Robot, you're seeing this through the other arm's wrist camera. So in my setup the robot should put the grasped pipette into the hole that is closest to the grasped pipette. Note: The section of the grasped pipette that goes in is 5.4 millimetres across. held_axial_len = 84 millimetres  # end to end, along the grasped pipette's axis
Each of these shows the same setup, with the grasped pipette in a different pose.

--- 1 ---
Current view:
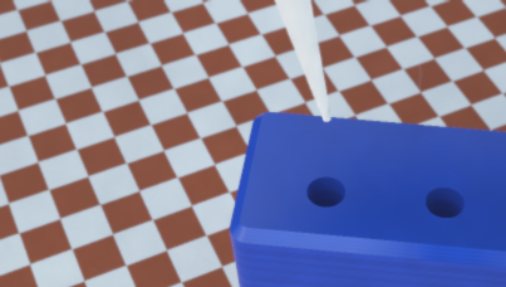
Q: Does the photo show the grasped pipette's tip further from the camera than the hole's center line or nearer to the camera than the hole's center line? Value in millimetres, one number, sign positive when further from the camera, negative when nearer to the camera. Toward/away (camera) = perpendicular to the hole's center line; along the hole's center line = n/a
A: 1
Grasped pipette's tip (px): (327, 119)
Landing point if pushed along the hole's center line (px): (327, 186)
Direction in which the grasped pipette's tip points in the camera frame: [0.23, 0.69, 0.69]

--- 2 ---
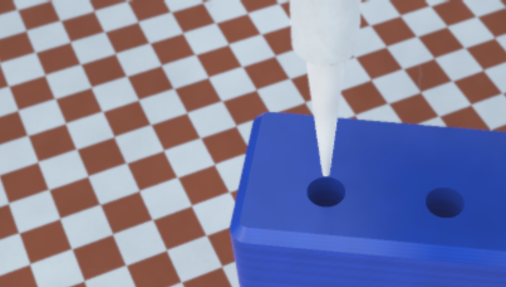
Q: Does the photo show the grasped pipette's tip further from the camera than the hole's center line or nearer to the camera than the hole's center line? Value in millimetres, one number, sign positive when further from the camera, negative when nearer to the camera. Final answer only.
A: 0
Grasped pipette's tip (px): (326, 173)
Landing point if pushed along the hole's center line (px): (326, 191)
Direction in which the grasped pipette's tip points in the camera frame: [-0.01, 0.53, 0.85]

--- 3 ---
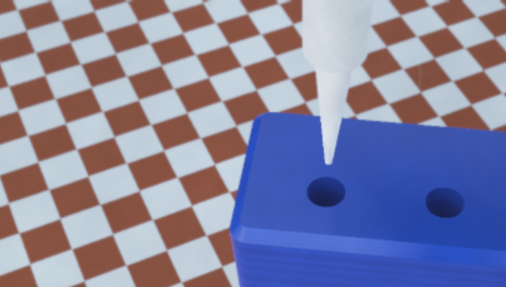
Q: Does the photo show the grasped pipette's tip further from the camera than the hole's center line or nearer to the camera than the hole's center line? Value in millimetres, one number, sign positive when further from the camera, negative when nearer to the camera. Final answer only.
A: 4
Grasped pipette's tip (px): (328, 161)
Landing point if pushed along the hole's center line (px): (328, 171)
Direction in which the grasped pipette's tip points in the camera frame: [-0.05, 0.43, 0.90]
